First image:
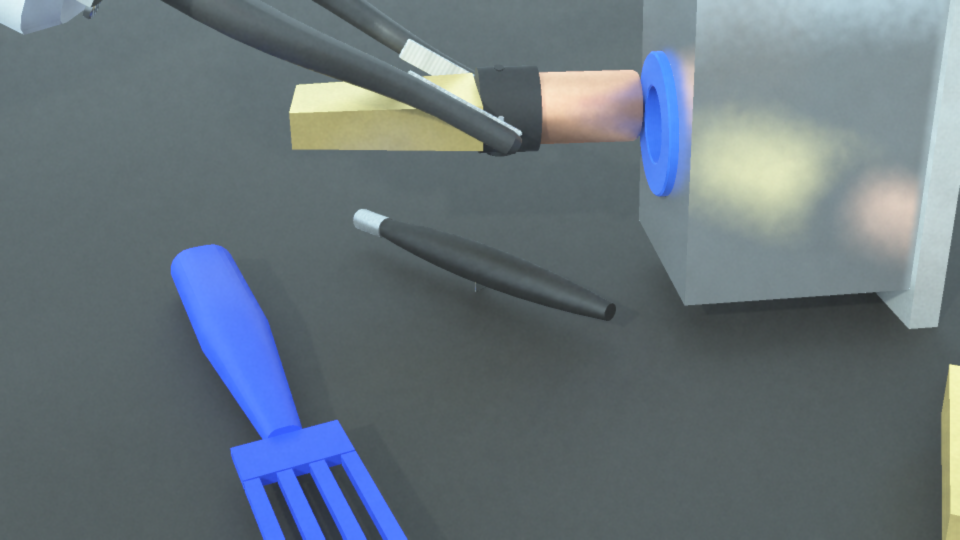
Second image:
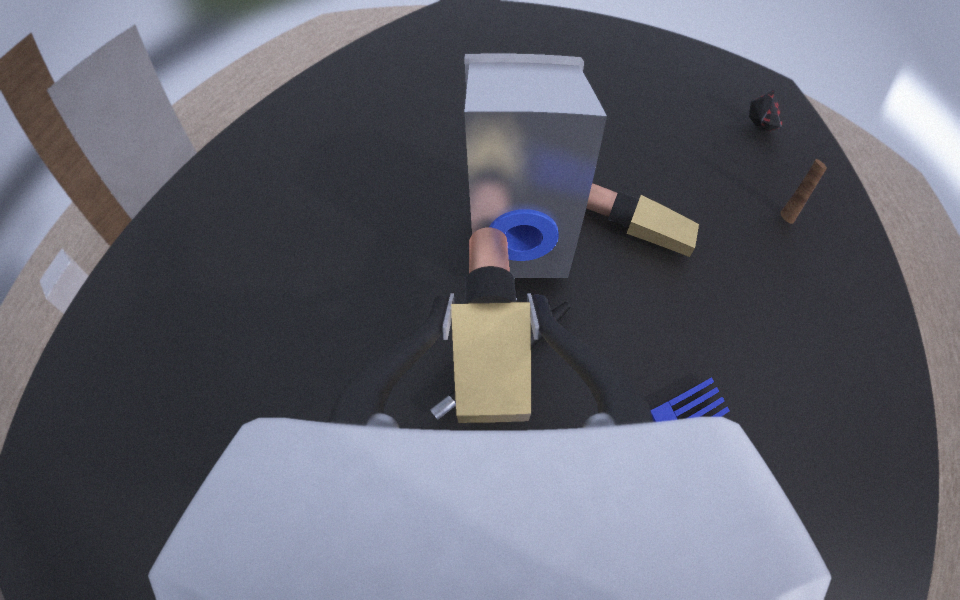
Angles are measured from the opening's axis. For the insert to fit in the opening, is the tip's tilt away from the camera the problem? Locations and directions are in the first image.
Yes

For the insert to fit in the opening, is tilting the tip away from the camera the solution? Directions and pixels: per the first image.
No

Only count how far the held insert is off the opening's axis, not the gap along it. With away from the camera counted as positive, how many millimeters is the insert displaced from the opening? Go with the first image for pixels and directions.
13.8 mm

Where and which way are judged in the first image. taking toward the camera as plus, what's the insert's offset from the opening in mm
-13.8 mm

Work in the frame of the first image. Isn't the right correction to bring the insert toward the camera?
Yes

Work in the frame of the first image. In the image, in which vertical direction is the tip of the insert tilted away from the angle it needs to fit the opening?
Down

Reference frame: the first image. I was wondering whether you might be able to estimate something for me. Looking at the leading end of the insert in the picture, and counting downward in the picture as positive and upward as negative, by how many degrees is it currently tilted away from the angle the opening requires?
+2°

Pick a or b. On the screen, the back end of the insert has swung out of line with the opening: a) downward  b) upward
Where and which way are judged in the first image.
b

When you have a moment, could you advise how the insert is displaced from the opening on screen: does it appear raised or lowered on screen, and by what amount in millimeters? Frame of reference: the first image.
Raised, 4.3 mm

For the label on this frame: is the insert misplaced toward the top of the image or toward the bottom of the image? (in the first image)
Top

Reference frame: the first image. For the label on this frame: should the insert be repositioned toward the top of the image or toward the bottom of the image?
Bottom
